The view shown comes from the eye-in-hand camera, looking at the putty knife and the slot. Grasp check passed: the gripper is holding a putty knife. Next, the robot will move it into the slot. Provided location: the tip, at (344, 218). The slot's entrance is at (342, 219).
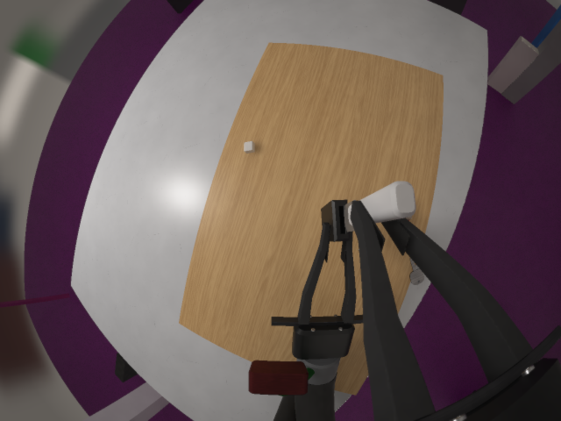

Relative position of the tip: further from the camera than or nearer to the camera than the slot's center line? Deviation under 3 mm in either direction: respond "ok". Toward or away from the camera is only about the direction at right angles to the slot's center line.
ok

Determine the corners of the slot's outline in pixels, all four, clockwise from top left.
(339, 206), (343, 205), (345, 233), (340, 233)

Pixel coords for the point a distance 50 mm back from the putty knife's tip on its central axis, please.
(363, 212)

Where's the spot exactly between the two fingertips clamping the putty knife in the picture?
(369, 208)

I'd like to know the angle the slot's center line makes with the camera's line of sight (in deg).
15.7 degrees

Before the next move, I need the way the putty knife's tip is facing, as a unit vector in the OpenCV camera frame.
[-0.02, 0.13, 0.99]

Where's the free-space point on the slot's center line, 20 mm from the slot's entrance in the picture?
(348, 217)

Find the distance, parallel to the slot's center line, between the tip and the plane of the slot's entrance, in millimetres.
Can't tell exactly from this far: roughly 0 to 16 mm. A closer look would settle it.

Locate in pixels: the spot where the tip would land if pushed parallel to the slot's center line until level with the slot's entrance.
(342, 219)

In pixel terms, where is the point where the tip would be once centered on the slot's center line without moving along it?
(344, 218)
